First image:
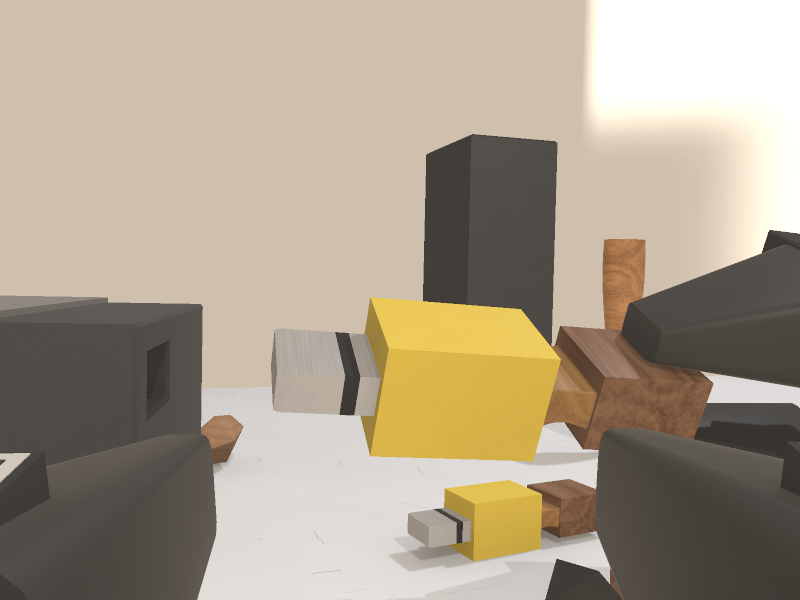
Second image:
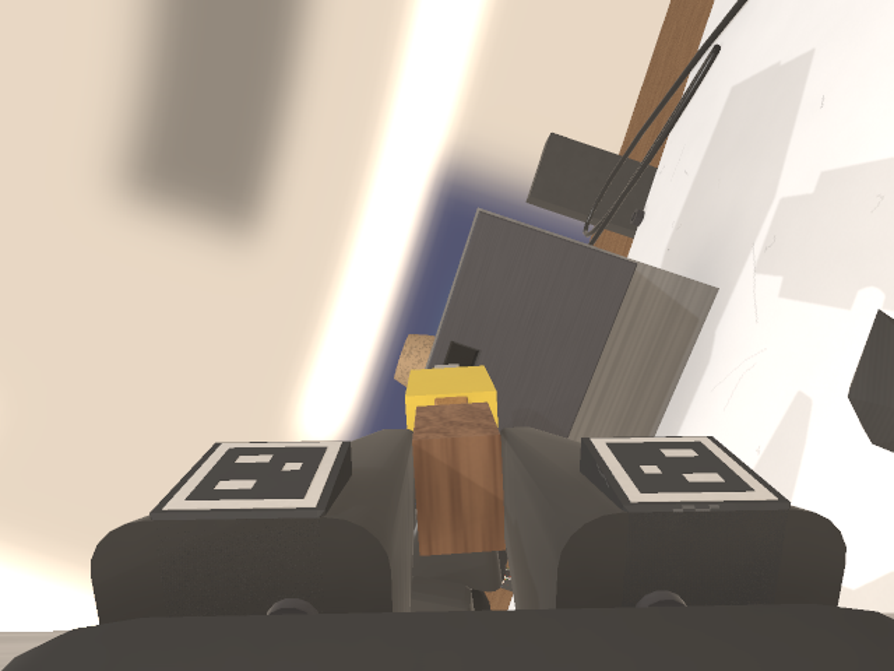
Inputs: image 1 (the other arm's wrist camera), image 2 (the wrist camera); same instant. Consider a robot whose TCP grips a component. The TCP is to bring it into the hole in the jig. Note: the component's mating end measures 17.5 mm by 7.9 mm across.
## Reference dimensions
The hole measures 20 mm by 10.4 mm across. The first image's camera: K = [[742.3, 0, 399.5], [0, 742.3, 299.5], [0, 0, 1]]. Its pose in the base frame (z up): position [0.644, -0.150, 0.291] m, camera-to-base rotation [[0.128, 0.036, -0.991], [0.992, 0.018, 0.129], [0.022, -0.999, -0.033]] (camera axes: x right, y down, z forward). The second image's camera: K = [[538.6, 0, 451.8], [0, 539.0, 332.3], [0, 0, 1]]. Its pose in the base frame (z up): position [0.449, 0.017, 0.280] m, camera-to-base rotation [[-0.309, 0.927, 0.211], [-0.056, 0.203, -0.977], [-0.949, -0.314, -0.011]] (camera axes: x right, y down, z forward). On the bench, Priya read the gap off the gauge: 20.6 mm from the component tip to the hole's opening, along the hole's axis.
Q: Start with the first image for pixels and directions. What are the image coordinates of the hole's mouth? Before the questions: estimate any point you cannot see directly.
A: (159, 377)
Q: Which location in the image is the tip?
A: (273, 368)
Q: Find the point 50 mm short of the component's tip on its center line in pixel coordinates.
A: (526, 382)
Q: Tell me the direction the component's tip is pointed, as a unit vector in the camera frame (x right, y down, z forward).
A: [-0.97, -0.08, -0.23]
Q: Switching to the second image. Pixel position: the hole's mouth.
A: (457, 372)
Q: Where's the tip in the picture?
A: (447, 389)
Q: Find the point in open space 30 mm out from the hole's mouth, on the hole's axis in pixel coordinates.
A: (452, 398)
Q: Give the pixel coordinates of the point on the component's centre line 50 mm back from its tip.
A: (453, 438)
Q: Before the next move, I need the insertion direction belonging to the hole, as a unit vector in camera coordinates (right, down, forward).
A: [0.06, -0.20, 0.98]
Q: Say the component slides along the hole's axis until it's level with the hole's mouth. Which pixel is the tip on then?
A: (451, 372)
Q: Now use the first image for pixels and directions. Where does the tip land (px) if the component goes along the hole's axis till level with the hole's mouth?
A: (158, 367)
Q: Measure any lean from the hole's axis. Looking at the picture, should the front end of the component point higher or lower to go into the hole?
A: lower
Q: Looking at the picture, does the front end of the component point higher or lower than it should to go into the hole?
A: higher
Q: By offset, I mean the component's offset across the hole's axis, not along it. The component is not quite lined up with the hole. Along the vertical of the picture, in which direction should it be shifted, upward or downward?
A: Downward
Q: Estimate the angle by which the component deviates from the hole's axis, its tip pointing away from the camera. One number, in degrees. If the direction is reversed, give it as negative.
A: -6
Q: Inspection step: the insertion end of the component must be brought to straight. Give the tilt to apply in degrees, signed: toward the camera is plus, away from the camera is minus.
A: -6°
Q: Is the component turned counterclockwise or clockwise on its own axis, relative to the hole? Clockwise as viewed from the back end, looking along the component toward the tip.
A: counterclockwise
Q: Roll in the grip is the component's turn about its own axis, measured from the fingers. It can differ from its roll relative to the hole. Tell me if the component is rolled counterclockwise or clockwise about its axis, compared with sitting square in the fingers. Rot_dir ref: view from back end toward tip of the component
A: counterclockwise
